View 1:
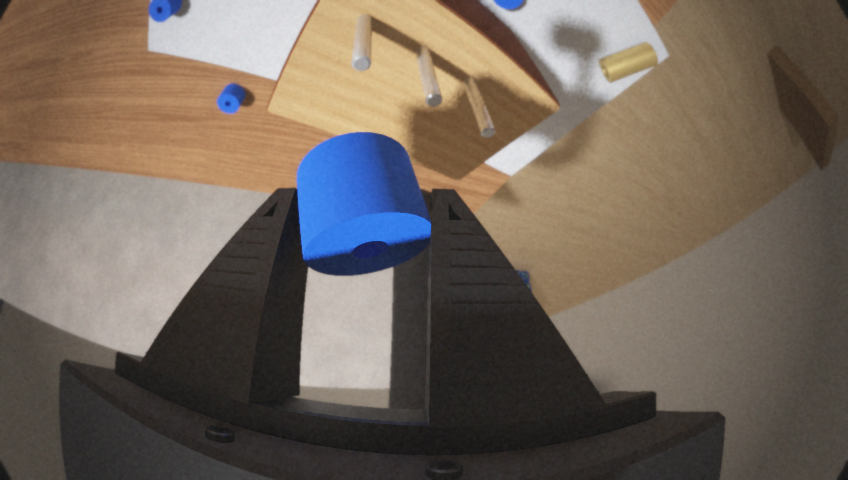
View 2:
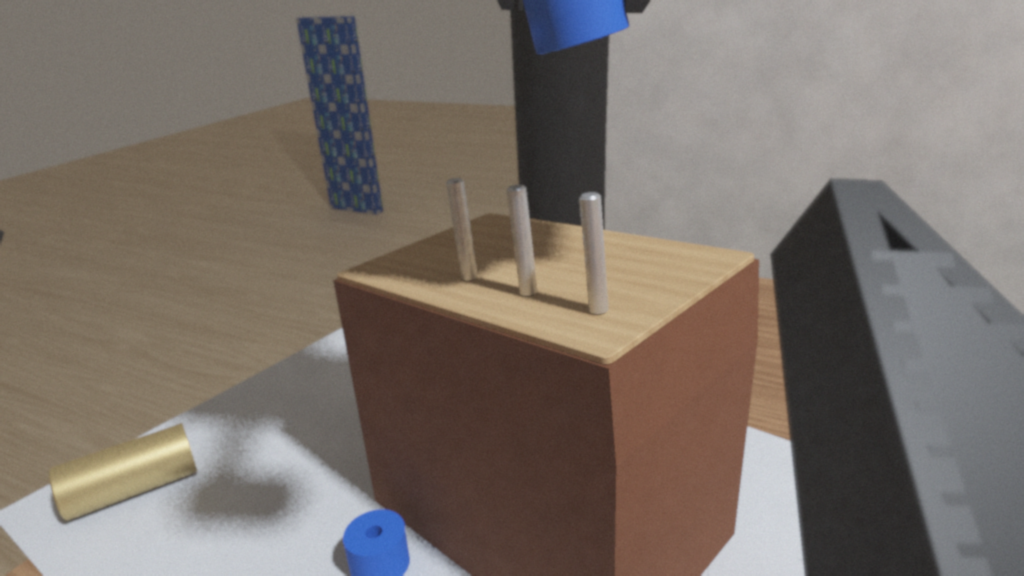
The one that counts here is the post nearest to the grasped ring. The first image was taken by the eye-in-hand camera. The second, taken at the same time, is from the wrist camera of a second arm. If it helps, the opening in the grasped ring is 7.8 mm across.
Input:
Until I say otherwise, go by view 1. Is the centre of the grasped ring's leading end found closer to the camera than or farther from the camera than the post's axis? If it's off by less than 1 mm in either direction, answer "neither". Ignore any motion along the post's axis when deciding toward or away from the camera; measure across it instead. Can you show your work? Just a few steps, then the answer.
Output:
View 1: leading end at [354, 173], post at [361, 64]
View 2: leading end at [582, 40], post at [589, 194]
Let g be the gap along the axis, d the offset away from view 1's camera, and s the offset to the right in view 1
s ≈ -1.0 mm
In view 1 it looks 26.1 mm out along the axis: 0.52 g + 0.86 d + 0.01 s = 26.1
In view 2 it looks 44.9 mm out along the axis: 0.97 g + 0.26 d + 0.05 s = 44.9
Solving: g = 45.6 mm, d = 2.8 mm
Final answer: farther
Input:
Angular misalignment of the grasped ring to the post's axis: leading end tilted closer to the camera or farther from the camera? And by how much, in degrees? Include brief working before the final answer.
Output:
If it were straight, the grasped ring would be seen about 52° from end-on
It's seen about 51° from end-on
Its back end leans 52 - 51 = 1° closer to the camera, so its leading end points farther from the camera
Final answer: 1° farther
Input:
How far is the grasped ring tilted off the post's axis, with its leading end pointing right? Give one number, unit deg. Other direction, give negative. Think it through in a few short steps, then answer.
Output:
Leading end at [354, 173]
20 mm back along its center line: [369, 246]
If it were straight, that would be at [354, 249]
The difference has a component of 14.7 px right
At about 4.73 px/mm, that's 14.7 / 4.73 = 3.1 mm
Its back end leans asin(3.1 / 20) = 9° that way, so its leading end points left
Final answer: -9
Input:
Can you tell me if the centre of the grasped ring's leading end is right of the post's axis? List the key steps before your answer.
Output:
Leading end at [354, 173], post at [361, 64]
Gap along the axis ≈ 45.8 mm
Pushed straight on, it lands at [357, 71]
Its miss has a component of 3.0 px left
Scale that way ≈ 2.94 px/mm
Offset = 3.0 / 2.94 = 1.0 mm
Final answer: no
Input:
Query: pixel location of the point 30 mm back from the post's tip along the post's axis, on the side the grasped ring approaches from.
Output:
[358, 121]
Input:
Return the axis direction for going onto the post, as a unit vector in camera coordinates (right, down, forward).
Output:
[-0.12, -0.90, 0.41]
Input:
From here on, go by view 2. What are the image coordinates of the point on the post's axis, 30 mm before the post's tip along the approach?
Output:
[581, 97]
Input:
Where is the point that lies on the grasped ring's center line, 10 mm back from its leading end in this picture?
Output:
[574, 4]
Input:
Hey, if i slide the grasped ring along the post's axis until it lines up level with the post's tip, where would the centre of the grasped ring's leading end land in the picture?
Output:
[594, 192]
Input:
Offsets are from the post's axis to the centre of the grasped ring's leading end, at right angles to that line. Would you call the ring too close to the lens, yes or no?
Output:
No
